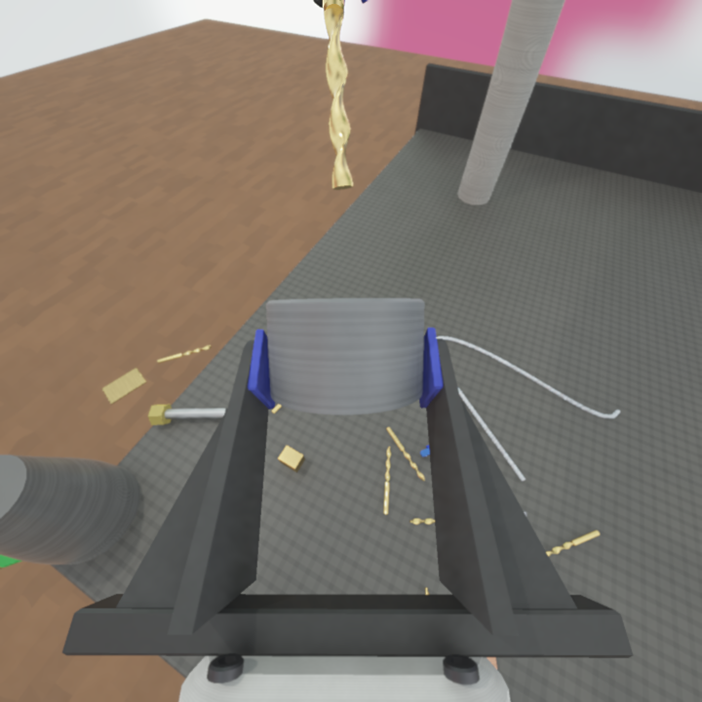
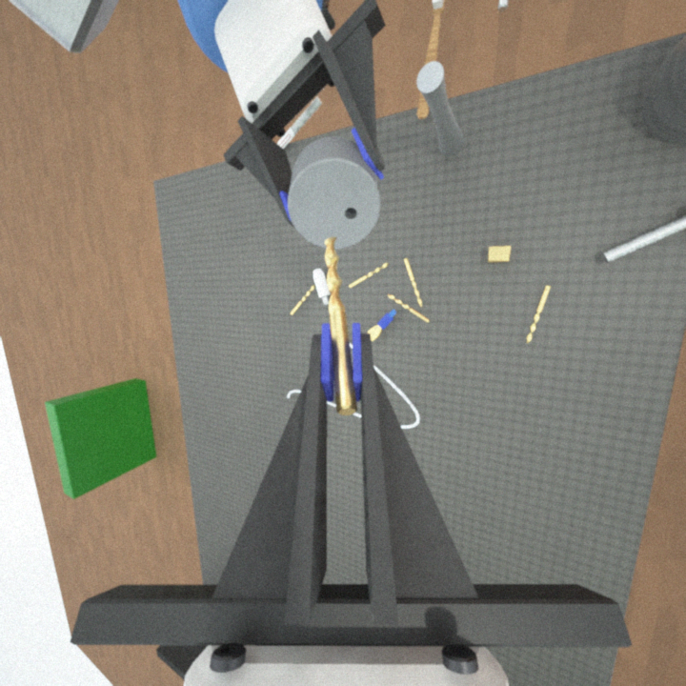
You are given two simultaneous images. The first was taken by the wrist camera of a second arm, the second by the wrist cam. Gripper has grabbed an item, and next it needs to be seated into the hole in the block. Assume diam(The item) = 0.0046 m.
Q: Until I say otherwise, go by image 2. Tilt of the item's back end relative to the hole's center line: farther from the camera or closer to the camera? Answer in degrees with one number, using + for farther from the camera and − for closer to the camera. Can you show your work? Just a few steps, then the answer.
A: Leading end at [330, 240]
50 mm back along its center line: [341, 357]
If it were straight, that would be at [331, 357]
The difference has a component of 0.9 px farther from the camera
At about 2.33 px/mm, that's 0.9 / 2.33 = 0.4 mm
Its back end leans asin(0.4 / 50) = 0° that way
Answer: 0
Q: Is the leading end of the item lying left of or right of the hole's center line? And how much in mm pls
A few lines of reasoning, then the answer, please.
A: Leading end at [330, 240], hole at [350, 214]
Gap along the axis ≈ 25.0 mm
Pushed straight in, it lands at [330, 204]
Its miss has a component of 19.9 px left
Scale that way ≈ 2.46 px/mm
Offset = 19.9 / 2.46 = 8.1 mm
Answer: 8.1 mm left
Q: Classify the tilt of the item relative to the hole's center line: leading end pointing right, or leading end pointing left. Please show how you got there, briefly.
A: Leading end at [330, 240]
50 mm back along its center line: [341, 357]
If it were straight, that would be at [331, 357]
The difference has a component of 10.7 px right
At about 4.06 px/mm, that's 10.7 / 4.06 = 2.6 mm
Its back end leans asin(2.6 / 50) = 3° that way, so its leading end points left
Answer: left
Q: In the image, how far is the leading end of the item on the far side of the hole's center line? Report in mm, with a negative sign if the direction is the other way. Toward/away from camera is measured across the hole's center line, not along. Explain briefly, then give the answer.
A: Image 2: leading end at [330, 240], hole at [350, 214]
Image 1: leading end at [342, 187], hole at [329, 301]
Let g be the gap along the axis, d the offset away from image 2's camera, and s the offset to the right in image 2
s ≈ -8.1 mm
In image 2 it looks 7.6 mm out along the axis: 0.48 g + 0.87 d + 0.06 s = 7.6
In image 1 it looks 25.1 mm out along the axis: 1.0 g - 0.02 d - 0.01 s = 25.1
Solving: g = 24.9 mm, d = -4.5 mm
Answer: -4.5
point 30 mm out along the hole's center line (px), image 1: [327, 179]
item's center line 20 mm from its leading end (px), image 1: [337, 91]
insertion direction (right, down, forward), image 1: [0.01, 0.99, 0.14]
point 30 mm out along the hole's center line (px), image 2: [354, 258]
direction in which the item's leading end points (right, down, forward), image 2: [-0.08, -0.79, 0.61]
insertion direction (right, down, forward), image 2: [-0.03, -0.79, 0.61]
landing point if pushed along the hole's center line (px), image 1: [344, 300]
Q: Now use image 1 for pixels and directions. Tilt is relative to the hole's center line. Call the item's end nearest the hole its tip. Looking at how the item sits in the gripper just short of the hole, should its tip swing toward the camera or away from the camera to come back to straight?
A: Its tip should swing 2° away from the camera.
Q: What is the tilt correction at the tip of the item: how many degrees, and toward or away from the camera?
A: 2° away from the camera
